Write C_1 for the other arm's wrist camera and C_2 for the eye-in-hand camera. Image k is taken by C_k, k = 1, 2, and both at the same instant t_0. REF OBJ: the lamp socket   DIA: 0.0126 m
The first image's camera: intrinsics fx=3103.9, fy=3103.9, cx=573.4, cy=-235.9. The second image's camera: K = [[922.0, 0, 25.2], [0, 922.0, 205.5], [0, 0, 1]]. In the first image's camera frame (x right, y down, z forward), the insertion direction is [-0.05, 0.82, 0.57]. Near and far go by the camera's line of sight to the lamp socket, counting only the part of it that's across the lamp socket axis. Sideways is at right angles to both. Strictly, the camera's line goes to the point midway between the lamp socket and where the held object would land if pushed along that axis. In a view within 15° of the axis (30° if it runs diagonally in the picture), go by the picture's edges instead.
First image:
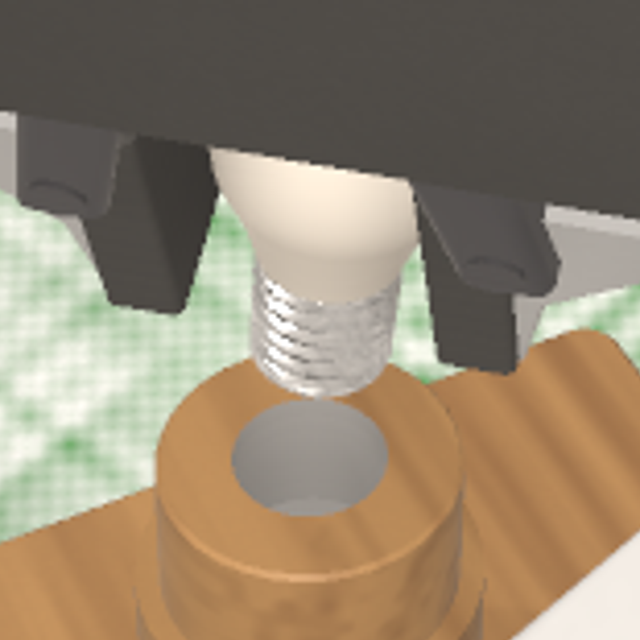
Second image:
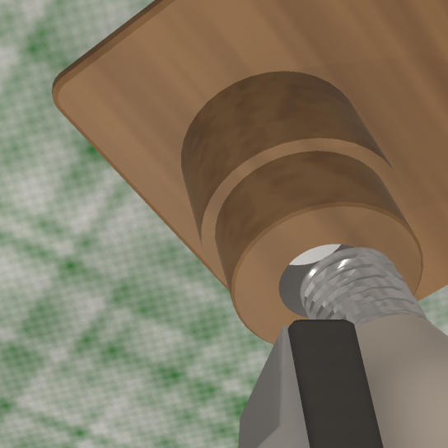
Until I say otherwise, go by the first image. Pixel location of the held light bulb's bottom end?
(320, 343)

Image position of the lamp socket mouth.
(309, 456)

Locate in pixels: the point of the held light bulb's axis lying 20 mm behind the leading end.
(338, 174)

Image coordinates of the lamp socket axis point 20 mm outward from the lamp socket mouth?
(309, 277)

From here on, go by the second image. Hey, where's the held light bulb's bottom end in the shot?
(345, 281)

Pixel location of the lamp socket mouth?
(327, 282)

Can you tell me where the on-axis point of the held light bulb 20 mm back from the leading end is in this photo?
(415, 408)

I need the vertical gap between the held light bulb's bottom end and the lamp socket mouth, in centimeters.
0.70 cm

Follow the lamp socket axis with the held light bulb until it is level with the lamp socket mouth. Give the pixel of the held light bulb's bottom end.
(330, 247)

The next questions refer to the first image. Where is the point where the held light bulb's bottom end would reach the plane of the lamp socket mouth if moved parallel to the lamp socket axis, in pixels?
(320, 404)

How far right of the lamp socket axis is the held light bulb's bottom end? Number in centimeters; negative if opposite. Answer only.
0.09

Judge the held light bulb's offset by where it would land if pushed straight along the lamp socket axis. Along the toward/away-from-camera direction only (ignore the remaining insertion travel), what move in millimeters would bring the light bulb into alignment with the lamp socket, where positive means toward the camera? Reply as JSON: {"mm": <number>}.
{"mm": 5.6}

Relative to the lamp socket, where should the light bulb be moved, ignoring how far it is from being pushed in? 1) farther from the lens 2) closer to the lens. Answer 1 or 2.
2

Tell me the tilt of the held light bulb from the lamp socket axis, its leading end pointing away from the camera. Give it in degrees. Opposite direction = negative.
4.7

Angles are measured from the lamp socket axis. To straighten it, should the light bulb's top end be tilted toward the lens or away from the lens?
Away from the lens, 4.7 degrees.

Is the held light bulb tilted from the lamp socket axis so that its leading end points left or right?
left

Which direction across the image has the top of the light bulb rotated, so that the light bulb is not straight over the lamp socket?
Right

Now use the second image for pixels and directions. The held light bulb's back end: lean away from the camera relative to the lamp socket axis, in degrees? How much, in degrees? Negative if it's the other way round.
5.4

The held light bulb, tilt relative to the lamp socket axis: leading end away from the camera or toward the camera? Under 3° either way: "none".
toward

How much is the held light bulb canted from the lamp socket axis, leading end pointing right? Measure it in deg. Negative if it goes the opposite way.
-2.9

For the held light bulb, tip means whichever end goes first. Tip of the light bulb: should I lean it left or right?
Right.
